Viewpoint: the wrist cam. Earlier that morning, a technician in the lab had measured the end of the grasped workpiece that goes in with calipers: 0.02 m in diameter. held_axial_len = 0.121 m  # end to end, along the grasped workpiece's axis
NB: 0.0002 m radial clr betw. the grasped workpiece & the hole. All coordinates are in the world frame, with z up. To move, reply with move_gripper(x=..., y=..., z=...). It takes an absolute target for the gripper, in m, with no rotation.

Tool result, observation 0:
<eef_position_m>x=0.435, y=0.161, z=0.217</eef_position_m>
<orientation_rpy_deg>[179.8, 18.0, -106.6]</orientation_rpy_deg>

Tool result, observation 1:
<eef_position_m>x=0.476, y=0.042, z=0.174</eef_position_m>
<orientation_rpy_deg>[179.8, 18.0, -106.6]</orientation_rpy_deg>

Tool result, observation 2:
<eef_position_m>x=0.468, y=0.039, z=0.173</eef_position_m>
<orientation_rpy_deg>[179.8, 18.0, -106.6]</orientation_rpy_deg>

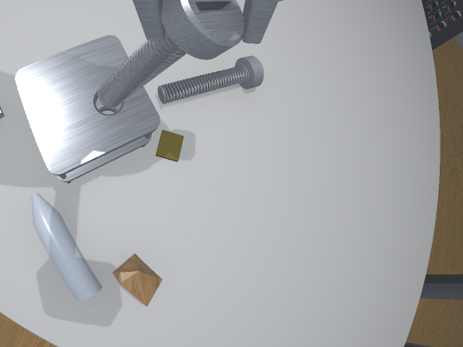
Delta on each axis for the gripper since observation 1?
x=-0.008, y=-0.003, z=-0.001
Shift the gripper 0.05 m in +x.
move_gripper(x=0.518, y=0.039, z=0.173)
